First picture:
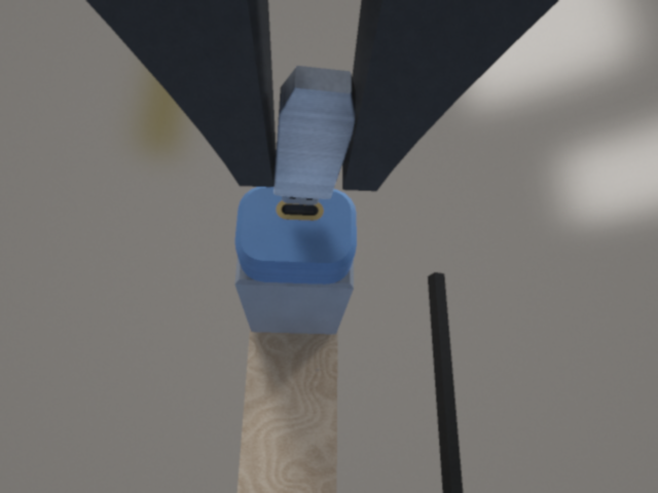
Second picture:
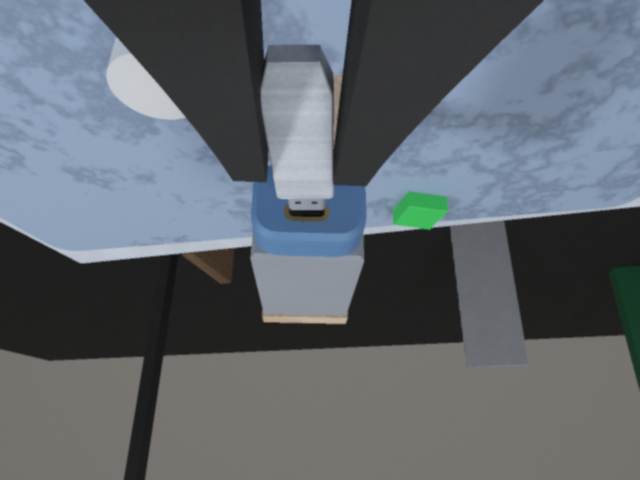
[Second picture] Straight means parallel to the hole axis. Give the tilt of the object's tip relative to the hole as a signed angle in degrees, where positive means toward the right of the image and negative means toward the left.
+4°
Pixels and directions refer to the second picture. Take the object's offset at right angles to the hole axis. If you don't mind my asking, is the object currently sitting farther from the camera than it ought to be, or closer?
closer
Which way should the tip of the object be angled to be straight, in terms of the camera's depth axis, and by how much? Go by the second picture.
Away from the camera, 4°
